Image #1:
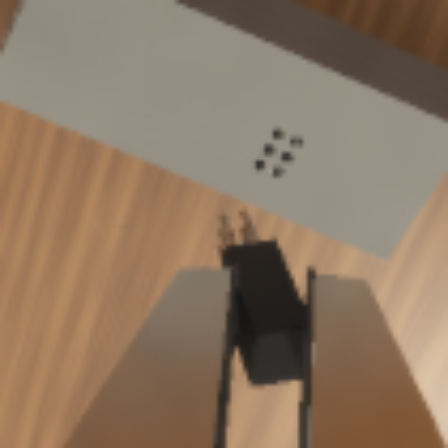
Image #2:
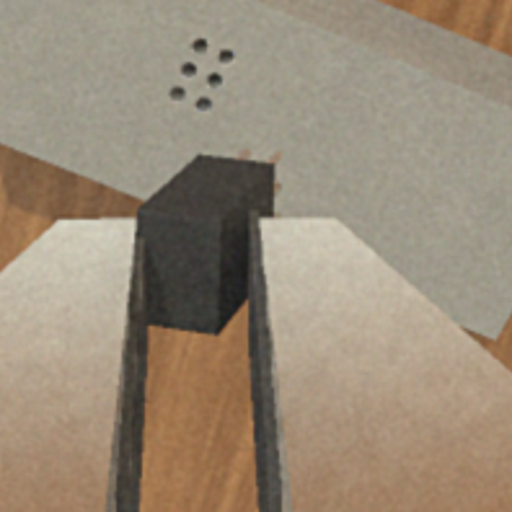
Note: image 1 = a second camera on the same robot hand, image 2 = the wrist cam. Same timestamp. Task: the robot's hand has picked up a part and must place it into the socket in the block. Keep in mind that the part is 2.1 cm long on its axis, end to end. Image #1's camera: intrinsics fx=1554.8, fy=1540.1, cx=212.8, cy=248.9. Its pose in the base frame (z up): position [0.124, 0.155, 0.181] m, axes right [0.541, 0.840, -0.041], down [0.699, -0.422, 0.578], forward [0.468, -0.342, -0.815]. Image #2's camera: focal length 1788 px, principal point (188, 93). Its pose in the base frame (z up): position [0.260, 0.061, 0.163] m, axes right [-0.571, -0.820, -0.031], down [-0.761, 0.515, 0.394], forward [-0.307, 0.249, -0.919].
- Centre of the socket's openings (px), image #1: (277, 153)
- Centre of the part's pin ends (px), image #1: (231, 230)
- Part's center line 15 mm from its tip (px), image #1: (267, 321)
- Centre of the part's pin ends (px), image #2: (260, 185)
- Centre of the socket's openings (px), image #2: (201, 76)
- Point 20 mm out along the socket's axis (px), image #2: (195, 172)
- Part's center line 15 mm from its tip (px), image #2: (201, 247)
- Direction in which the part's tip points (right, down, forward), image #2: [0.32, -0.25, 0.91]
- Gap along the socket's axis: 19.6 mm
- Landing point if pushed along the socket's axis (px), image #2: (259, 89)
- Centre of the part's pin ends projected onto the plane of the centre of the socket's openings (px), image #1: (236, 143)

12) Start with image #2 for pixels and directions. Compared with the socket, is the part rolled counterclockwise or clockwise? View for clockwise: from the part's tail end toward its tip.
Counterclockwise

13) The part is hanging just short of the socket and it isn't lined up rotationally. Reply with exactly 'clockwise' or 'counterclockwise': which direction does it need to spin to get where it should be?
clockwise

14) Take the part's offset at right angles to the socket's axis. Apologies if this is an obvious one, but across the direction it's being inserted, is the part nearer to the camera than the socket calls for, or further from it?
further

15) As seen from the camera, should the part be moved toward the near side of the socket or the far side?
near

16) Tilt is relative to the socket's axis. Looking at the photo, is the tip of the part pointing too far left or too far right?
It's pointing too far right.

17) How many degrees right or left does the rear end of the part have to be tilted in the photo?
17° right.

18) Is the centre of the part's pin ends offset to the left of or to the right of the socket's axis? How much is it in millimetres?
5.2 mm right

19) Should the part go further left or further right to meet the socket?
left

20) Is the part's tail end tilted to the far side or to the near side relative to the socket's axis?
Near side

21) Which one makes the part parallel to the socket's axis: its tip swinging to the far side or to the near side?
Near side
